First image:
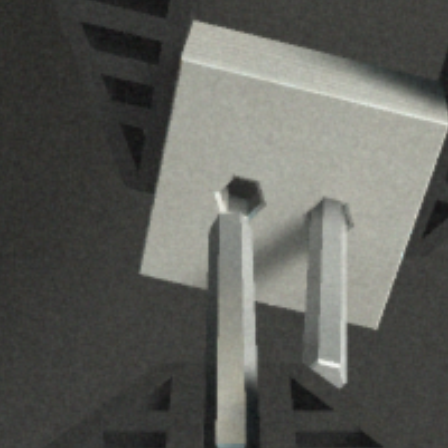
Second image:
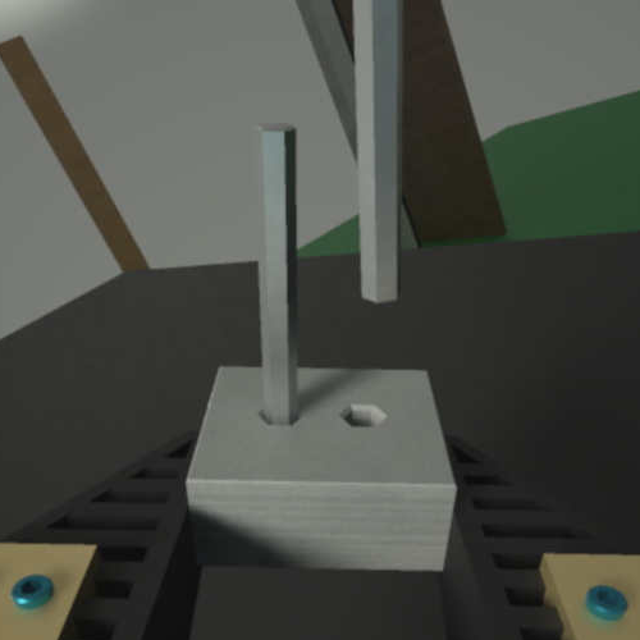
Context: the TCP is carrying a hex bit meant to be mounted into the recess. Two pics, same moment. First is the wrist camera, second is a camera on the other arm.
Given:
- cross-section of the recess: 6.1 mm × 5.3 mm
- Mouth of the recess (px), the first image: [240, 199]
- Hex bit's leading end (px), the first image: [230, 228]
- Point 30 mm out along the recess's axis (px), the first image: [222, 306]
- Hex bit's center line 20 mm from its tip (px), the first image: [230, 312]
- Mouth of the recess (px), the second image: [362, 415]
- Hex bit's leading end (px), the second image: [381, 296]
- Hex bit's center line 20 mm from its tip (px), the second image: [379, 126]
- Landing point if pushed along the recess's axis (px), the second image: [371, 437]
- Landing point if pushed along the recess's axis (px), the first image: [242, 156]
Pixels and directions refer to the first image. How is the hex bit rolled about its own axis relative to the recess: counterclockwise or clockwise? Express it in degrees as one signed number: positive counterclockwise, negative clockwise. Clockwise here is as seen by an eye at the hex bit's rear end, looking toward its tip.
13
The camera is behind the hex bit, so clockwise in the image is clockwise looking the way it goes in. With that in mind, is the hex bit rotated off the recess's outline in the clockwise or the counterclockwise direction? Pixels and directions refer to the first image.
It's rotated off in the counterclockwise direction.
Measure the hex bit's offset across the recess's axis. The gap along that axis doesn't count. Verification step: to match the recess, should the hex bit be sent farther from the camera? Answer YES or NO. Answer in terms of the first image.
YES
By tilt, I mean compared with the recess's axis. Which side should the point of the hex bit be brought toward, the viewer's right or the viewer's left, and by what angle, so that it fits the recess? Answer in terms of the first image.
The viewer's right, 5°
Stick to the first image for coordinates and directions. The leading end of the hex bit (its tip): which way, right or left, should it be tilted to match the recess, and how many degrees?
Right, 5°
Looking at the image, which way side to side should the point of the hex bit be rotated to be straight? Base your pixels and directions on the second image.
Left
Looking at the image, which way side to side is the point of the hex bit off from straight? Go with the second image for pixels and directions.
Right
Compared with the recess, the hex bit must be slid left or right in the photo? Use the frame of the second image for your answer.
Left
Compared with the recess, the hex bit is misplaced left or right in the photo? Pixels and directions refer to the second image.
Right
